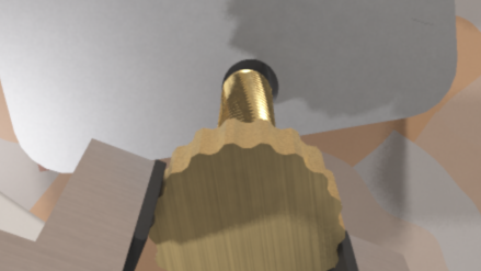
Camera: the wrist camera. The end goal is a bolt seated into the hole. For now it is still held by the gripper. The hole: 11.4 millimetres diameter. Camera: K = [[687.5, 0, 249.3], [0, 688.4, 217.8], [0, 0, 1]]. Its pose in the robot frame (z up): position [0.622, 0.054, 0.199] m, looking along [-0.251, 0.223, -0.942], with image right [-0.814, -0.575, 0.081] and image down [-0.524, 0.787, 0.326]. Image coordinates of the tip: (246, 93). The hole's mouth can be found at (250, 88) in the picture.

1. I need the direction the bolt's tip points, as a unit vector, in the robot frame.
[0.02, -0.16, -0.99]
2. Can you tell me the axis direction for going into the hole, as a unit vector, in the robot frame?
[0.00, 0.00, -1.00]
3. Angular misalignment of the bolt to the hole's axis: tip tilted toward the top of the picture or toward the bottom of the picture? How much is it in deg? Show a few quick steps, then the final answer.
Tip at (246, 93)
50 mm back along its center line: (246, 210)
If it were straight, that would be at (276, 155)
The difference has a component of 55.8 px toward the bottom of the picture
At about 7.51 px/mm, that's 55.8 / 7.51 = 7.4 mm
Its back end leans asin(7.4 / 50) = 9° that way, so its tip points toward the top of the picture
So: up, 9°
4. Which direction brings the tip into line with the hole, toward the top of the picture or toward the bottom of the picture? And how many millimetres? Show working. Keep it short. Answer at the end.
Tip at (246, 93), hole at (250, 88)
Gap along the axis ≈ 3.5 mm
Pushed straight in, it lands at (245, 90)
Its miss has a component of 2.8 px toward the bottom of the picture
Scale that way ≈ 5.05 px/mm
Offset = 2.8 / 5.05 = 0.6 mm
So: up, 0.6 mm
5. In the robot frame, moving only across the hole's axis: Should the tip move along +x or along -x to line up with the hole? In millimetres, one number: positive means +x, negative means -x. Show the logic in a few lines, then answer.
Move right ≈ 1.0 mm, along [-0.82, -0.58, 0.00]
Move toward the bottom of the picture ≈ -0.6 mm, along [-0.58, 0.82, 0.00]
x: 1.0 × -0.82 + -0.6 × -0.58 = -0.5 mm
So: -0.5
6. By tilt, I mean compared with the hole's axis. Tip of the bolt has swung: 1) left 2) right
2
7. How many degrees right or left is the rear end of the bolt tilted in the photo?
4° left.
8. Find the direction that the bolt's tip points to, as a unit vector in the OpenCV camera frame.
[-0.01, -0.46, 0.89]
